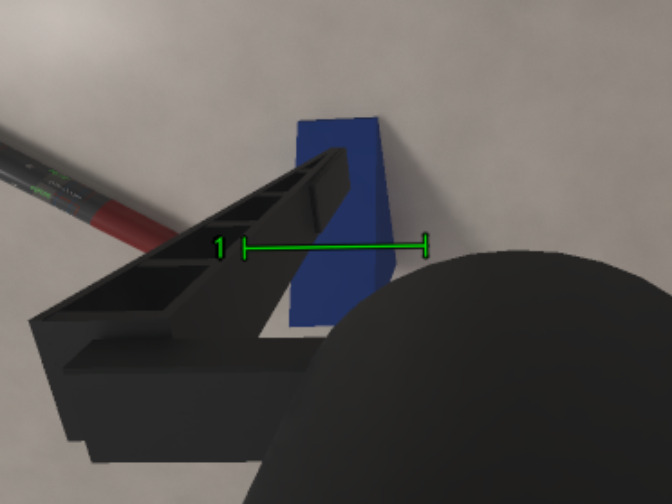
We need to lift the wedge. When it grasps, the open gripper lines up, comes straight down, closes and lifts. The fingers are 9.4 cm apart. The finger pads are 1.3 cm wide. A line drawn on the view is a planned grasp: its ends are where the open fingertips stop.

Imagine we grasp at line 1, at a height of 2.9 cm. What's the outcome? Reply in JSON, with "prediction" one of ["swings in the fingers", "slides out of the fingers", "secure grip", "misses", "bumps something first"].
{"prediction": "secure grip"}
